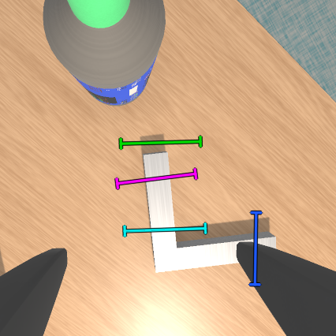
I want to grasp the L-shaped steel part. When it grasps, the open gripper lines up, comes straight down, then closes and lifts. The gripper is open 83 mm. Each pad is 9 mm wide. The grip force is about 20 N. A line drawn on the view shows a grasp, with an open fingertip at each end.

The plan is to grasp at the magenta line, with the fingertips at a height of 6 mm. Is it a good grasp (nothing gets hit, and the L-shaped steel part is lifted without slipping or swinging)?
No
